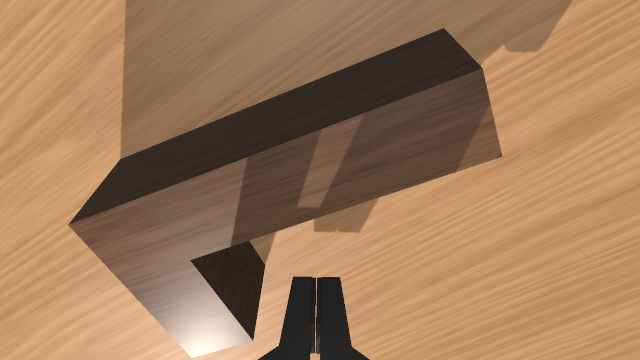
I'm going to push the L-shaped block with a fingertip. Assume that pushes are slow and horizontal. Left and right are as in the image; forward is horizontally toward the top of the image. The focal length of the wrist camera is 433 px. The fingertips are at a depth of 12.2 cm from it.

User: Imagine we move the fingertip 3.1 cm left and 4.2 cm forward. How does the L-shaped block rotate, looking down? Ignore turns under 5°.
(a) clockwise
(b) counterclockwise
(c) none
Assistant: a
